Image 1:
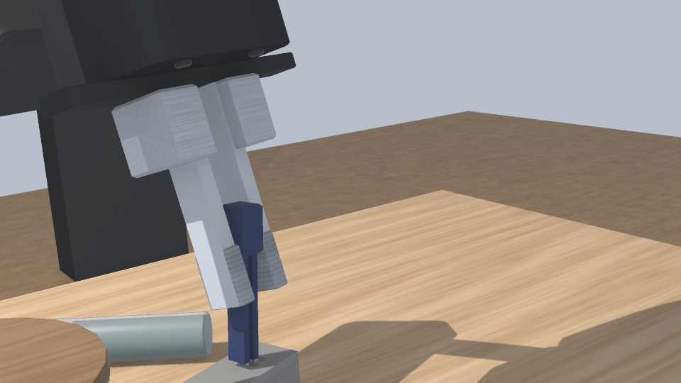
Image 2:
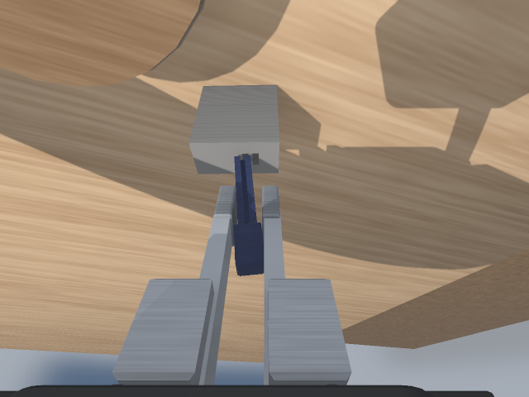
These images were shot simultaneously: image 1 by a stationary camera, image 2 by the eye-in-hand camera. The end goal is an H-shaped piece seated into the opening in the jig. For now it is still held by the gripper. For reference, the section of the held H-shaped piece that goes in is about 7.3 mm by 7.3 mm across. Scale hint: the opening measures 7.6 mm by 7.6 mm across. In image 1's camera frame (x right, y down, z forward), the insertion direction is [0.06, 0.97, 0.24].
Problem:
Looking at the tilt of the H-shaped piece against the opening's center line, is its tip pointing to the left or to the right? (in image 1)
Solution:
Left
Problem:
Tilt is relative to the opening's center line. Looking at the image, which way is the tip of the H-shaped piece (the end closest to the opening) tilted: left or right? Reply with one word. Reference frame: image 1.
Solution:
left
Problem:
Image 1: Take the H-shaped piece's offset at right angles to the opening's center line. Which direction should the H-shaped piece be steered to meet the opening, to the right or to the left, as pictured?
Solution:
It should be steered to the right.
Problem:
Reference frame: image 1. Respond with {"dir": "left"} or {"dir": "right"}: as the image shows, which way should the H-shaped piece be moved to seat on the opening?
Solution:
{"dir": "right"}
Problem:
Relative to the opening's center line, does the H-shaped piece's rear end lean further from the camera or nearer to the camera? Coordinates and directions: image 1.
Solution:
Further
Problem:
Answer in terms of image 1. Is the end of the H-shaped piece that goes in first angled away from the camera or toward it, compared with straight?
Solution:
toward
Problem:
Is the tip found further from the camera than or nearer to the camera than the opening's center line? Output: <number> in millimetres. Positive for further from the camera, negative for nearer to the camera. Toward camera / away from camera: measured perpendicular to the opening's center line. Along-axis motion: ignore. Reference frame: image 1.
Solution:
-2.2
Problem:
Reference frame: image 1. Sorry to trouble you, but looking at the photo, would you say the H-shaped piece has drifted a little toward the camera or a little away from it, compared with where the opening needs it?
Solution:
toward
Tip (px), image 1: [243, 359]
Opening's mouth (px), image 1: [252, 360]
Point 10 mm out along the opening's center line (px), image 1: [250, 333]
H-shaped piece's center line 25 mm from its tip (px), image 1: [242, 288]
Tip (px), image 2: [242, 161]
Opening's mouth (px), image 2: [250, 159]
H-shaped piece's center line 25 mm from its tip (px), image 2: [245, 203]
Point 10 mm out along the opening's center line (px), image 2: [250, 175]
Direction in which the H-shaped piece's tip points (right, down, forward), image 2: [-0.10, -0.78, 0.61]
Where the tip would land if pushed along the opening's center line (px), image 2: [242, 158]
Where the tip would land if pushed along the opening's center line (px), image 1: [244, 364]
